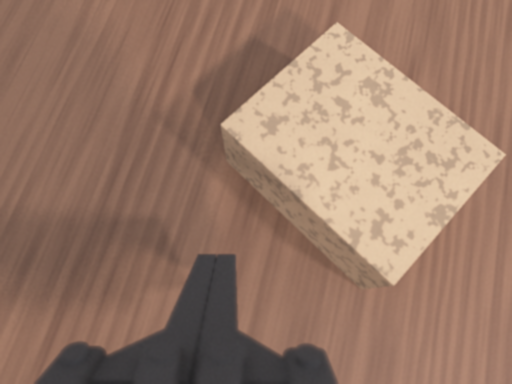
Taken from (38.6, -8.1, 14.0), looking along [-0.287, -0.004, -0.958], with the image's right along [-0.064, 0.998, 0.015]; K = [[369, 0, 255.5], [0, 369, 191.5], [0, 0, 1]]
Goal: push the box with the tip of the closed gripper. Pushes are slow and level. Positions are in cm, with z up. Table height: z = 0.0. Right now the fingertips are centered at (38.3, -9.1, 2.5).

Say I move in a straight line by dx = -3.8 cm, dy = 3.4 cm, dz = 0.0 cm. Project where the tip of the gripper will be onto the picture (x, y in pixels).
(330, 175)

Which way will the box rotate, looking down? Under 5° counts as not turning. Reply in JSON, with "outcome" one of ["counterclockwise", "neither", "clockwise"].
{"outcome": "neither"}

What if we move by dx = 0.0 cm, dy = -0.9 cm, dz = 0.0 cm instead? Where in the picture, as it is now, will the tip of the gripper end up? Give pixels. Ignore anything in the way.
(187, 286)

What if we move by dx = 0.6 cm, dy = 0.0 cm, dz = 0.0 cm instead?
(215, 307)
